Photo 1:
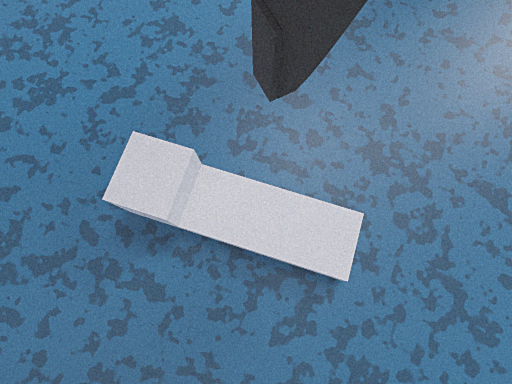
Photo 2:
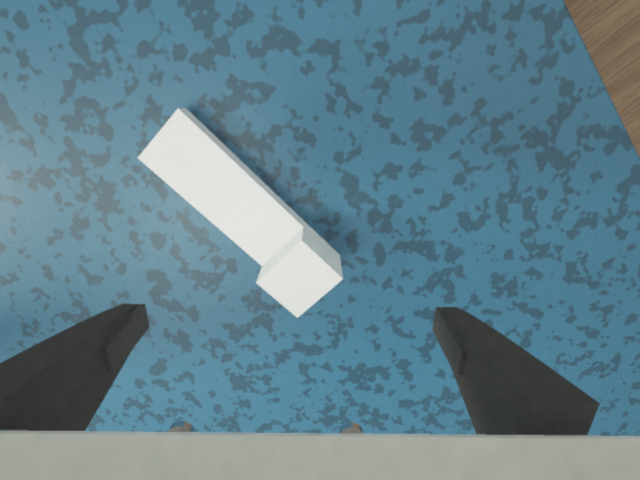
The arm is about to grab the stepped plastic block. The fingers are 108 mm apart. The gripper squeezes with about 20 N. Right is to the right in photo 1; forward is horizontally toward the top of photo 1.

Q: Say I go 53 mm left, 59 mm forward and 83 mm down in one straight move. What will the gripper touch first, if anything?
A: Nothing
